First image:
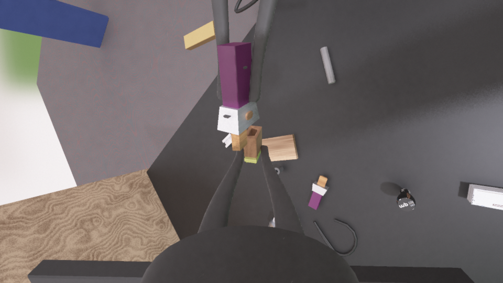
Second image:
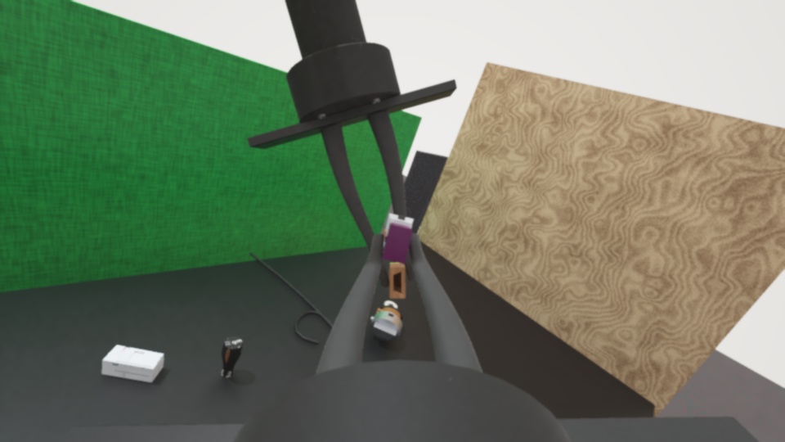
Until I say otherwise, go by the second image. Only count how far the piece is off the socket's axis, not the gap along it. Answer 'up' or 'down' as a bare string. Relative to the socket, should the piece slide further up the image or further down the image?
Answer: down
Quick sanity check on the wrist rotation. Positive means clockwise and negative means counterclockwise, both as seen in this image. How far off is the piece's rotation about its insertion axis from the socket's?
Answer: 14.6°
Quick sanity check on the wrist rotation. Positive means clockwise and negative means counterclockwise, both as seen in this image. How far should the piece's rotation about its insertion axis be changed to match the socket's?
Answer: -14.6°
